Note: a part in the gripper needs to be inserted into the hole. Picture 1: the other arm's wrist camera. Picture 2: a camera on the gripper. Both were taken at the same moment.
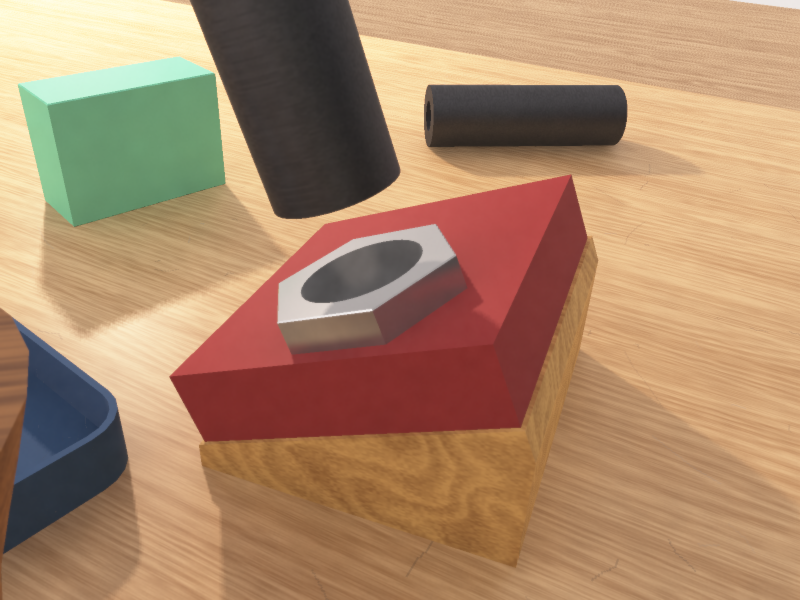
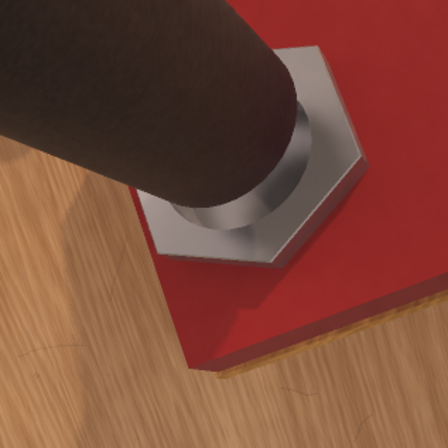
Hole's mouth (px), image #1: x=361, y=269
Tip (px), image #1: x=336, y=189
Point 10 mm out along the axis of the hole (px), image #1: x=349, y=240
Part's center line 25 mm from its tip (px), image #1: x=308, y=108
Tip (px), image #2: x=210, y=125
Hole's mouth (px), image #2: x=231, y=155
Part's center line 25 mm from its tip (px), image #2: x=171, y=99
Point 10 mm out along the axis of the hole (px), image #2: x=219, y=146
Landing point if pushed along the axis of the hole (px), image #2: x=242, y=152
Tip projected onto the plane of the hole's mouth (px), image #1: x=366, y=265

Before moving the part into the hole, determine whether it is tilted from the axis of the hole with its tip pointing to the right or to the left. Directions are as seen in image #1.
Left

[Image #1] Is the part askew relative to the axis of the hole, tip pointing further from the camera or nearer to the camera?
Further

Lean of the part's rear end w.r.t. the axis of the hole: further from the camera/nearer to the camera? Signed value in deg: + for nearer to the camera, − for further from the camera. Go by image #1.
3

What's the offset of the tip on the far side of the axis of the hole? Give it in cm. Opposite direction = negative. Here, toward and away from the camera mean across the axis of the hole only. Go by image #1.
0.21

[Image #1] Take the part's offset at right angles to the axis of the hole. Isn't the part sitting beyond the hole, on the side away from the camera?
Yes

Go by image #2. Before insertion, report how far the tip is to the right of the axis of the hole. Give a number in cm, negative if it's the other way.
0.29

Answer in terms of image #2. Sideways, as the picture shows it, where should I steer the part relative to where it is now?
Further left
